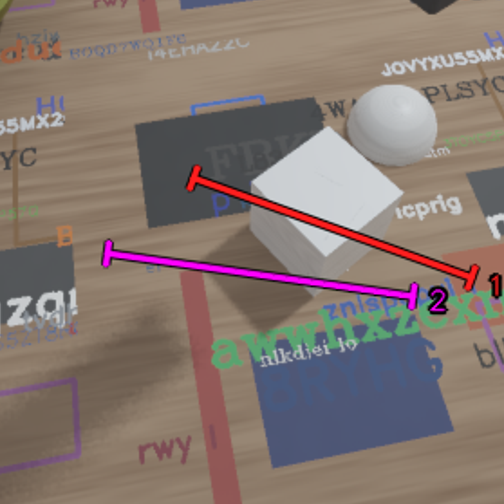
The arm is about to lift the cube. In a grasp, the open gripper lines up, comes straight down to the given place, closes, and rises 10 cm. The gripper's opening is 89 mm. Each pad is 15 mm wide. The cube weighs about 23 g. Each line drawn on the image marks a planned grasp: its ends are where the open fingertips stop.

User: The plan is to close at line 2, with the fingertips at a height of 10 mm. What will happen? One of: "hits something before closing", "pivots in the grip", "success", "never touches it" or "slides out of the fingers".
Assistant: slides out of the fingers
